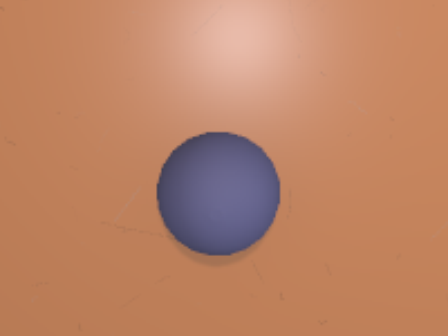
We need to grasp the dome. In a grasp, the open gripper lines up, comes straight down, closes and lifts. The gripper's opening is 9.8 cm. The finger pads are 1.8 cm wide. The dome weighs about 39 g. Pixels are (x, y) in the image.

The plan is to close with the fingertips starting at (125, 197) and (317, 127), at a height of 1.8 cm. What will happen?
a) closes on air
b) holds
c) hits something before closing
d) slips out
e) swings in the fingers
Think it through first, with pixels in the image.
Way in: clear.
The fingers overlap it by 1.1 cm from their tips.
They meet a corner or a slope.
That's too steep for friction to hold.
Answer: d
